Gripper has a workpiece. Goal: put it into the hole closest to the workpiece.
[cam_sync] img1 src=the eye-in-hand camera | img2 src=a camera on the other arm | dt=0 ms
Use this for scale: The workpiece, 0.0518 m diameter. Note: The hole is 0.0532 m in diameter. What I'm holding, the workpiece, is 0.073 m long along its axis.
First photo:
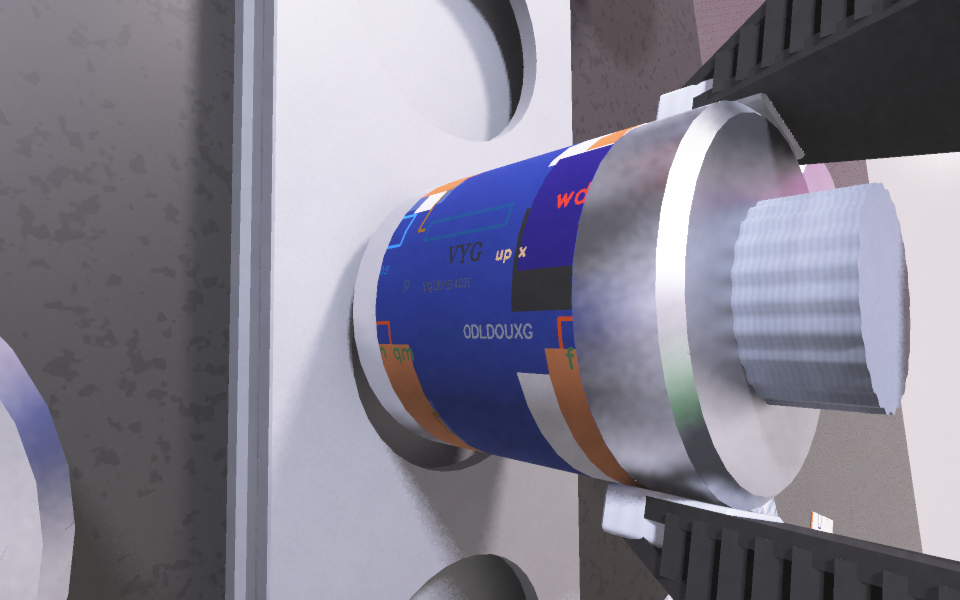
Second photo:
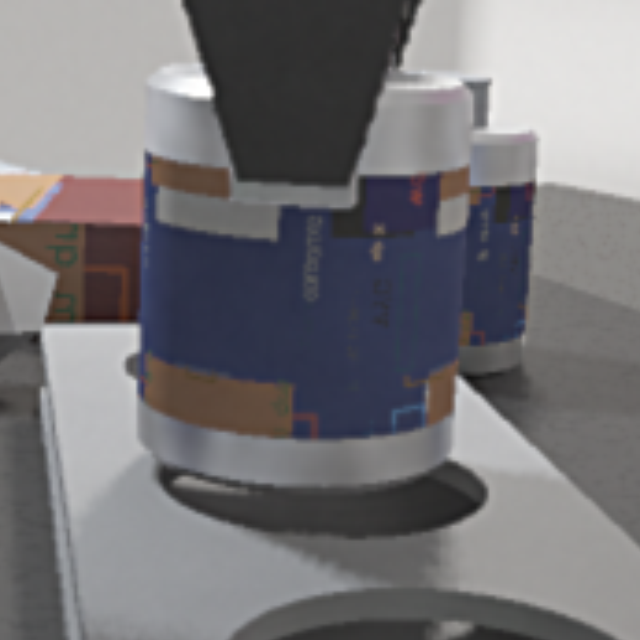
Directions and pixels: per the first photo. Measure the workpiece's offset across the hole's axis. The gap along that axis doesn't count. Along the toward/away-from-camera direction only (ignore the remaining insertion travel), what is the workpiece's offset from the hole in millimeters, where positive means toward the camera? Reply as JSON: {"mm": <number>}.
{"mm": 3.8}
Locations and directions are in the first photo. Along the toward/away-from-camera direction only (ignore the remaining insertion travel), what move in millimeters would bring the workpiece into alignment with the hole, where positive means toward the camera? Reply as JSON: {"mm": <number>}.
{"mm": -3.8}
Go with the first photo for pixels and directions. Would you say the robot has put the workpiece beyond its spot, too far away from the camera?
No
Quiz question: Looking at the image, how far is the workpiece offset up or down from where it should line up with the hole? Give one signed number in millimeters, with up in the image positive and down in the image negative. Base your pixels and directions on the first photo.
+6.5 mm
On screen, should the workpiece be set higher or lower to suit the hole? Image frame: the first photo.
lower
